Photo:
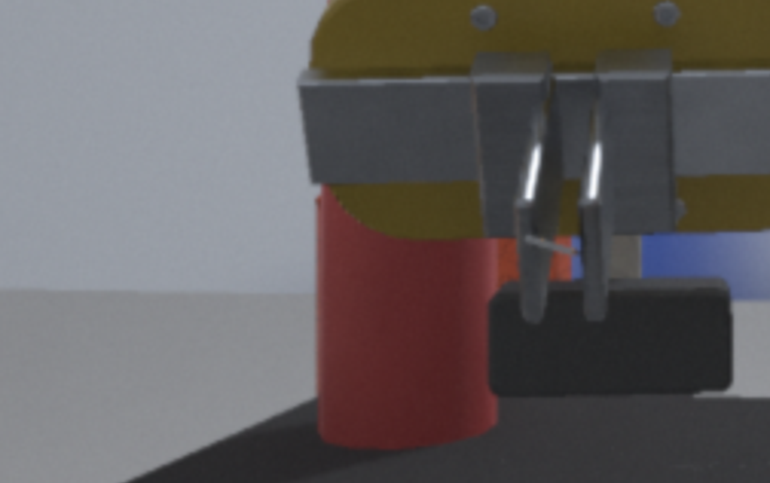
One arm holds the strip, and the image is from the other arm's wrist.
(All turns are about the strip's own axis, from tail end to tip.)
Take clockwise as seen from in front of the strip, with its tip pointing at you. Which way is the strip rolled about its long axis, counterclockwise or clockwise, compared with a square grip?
Clockwise
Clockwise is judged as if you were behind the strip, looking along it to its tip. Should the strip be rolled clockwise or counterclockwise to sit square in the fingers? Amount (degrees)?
Clockwise, 18°
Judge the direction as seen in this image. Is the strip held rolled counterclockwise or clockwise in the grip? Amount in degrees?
Clockwise, 18°
